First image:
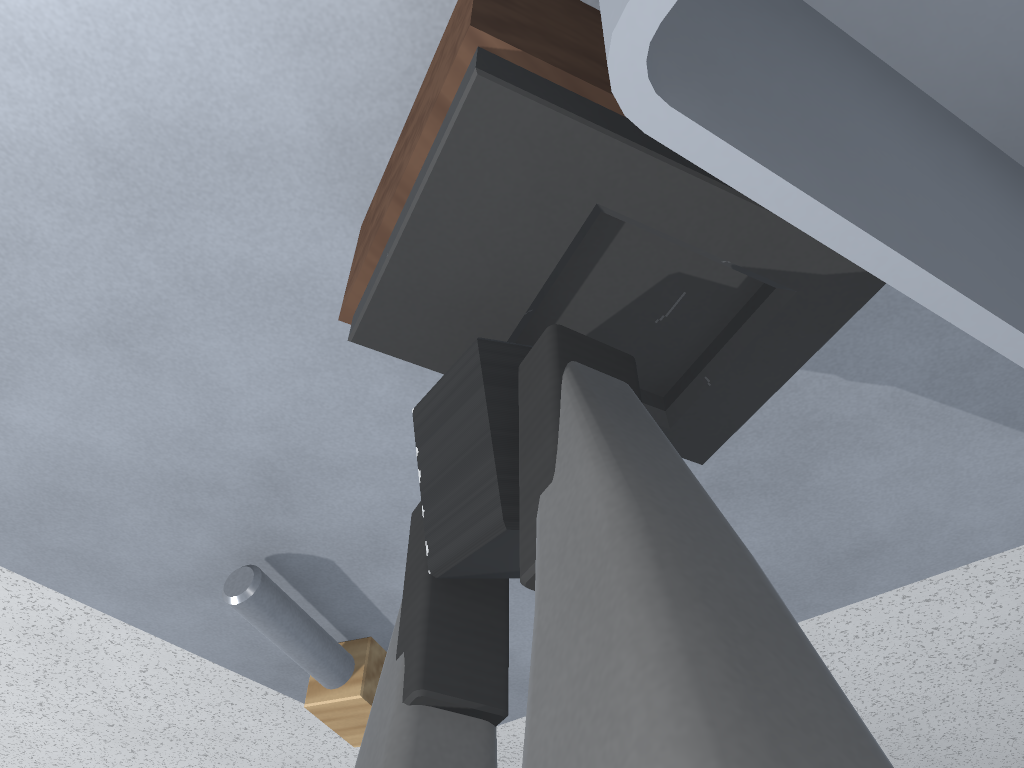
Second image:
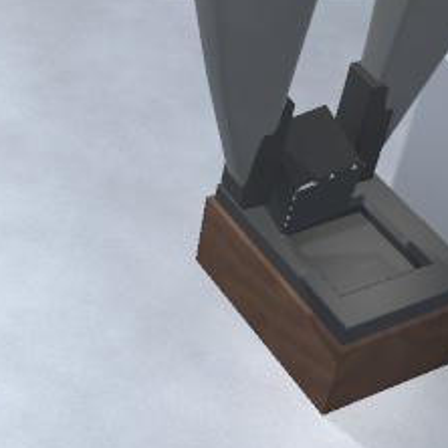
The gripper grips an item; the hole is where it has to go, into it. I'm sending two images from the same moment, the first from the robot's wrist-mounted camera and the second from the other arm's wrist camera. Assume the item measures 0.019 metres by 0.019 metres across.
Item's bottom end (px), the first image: (507,380)
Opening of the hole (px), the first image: (637,329)
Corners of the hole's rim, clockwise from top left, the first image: (601,219), (778,296), (666,419), (507,361)
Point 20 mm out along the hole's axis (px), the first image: (651,440)
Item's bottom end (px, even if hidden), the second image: (296,194)
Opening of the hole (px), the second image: (353,243)
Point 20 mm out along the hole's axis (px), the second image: (369,184)
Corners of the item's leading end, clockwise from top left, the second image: (250,179), (309,156), (342,209), (282,234)
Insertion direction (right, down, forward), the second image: [-0.10, 0.75, 0.66]
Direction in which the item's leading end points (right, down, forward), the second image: [-0.05, 0.48, 0.88]
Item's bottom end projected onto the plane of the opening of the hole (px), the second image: (291,217)
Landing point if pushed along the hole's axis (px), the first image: (508,339)
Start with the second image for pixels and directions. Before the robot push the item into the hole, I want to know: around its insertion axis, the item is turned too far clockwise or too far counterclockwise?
Too far clockwise
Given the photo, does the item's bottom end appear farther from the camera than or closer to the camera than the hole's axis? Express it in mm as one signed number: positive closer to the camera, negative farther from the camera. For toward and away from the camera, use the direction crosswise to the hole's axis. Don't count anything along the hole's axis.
-4
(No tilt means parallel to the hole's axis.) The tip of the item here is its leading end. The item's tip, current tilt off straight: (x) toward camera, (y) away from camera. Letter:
y
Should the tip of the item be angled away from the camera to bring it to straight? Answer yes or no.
no
